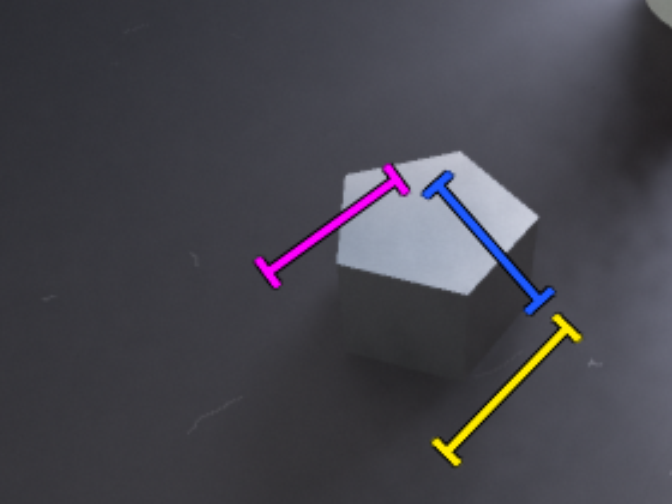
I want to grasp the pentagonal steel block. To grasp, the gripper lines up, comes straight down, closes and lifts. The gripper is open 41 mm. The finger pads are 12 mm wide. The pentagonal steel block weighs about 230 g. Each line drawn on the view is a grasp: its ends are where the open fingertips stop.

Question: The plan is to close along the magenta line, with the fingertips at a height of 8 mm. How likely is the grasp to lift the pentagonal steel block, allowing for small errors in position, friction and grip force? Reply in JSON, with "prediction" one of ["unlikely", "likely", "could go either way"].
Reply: {"prediction": "unlikely"}
